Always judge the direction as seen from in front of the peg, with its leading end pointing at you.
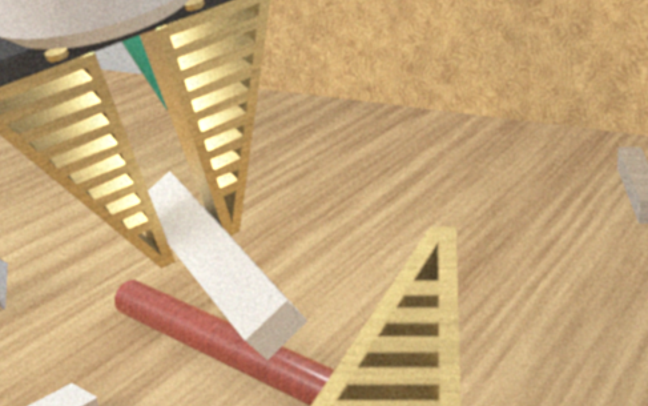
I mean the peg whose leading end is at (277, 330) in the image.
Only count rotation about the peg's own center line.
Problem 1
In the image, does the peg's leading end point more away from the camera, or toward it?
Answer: toward
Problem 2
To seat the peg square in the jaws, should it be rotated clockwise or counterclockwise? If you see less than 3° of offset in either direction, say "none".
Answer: clockwise
